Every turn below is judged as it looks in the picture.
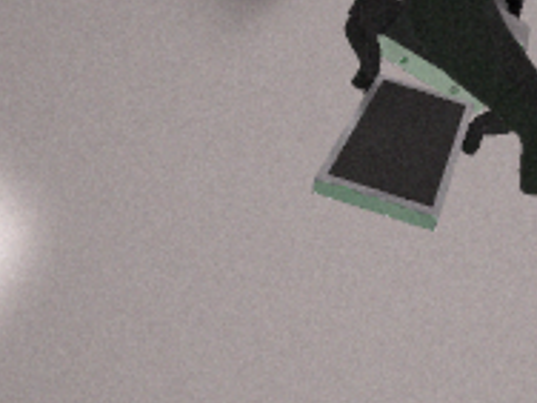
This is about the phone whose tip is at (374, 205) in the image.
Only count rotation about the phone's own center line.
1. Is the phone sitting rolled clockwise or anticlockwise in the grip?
Anticlockwise
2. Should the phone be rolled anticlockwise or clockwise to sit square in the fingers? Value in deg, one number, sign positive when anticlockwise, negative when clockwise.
-15
